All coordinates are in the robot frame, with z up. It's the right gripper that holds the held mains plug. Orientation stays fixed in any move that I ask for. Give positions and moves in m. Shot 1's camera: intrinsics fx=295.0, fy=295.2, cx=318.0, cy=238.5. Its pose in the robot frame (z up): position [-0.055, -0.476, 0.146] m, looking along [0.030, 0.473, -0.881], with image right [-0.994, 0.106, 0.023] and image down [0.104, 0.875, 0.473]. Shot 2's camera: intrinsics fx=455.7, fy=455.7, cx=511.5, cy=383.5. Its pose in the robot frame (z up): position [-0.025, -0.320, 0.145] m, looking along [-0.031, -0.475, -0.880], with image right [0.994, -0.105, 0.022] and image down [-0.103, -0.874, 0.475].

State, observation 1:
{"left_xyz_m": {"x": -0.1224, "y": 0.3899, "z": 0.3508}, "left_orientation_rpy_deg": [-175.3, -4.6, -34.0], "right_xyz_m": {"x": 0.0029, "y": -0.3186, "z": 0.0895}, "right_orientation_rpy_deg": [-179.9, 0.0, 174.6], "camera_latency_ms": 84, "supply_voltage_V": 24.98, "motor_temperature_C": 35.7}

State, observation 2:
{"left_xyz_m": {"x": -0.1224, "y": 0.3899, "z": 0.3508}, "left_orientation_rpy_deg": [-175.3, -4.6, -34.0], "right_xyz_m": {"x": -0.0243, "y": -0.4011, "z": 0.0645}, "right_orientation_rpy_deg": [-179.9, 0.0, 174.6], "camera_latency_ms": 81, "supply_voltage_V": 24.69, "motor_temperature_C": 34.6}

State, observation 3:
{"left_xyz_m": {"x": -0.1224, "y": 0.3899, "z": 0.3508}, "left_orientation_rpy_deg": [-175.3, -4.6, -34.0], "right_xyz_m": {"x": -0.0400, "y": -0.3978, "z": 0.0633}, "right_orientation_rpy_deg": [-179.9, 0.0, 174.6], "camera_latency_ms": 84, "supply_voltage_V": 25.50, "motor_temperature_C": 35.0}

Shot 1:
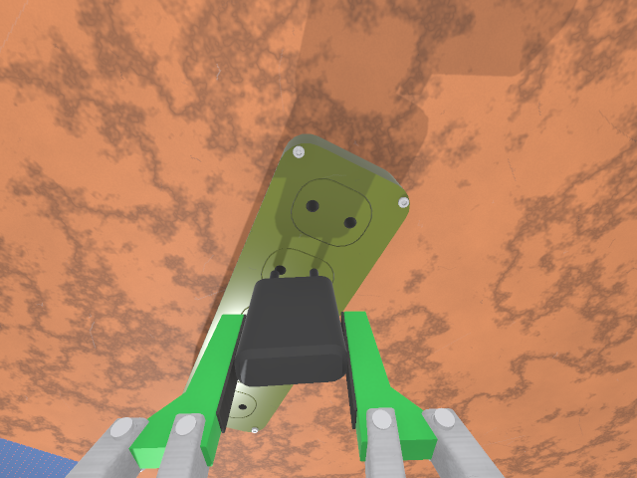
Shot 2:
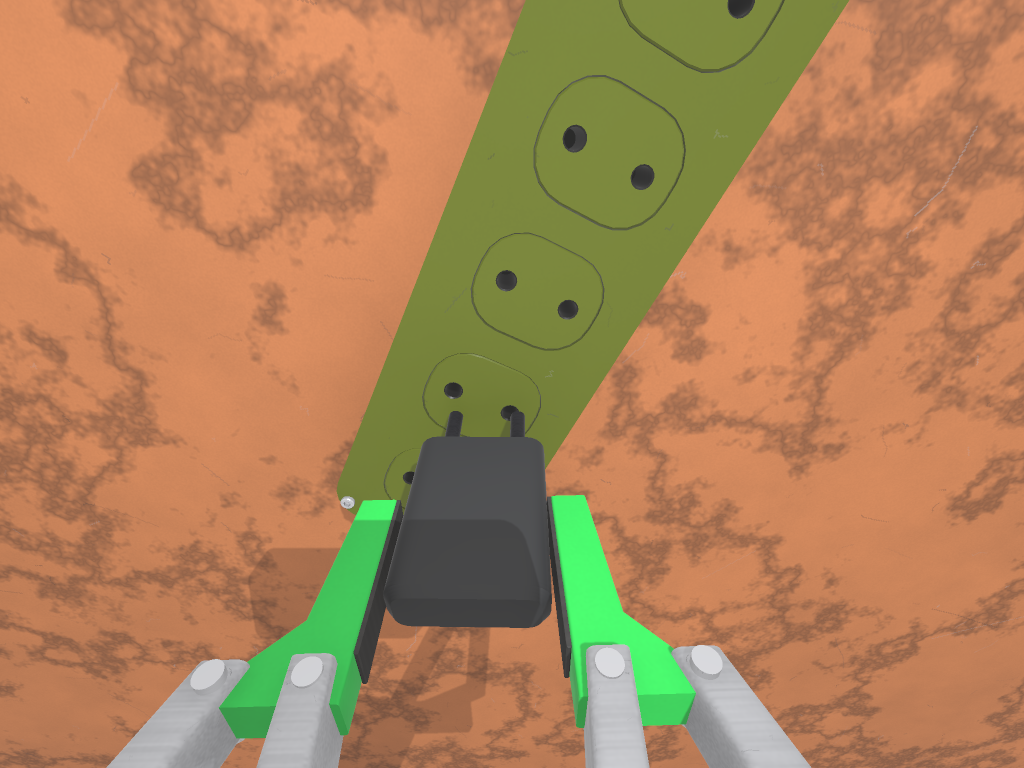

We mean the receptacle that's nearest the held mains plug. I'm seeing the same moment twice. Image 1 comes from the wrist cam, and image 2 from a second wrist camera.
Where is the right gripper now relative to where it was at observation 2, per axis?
{"x": -0.0157, "y": 0.0033, "z": -0.0012}
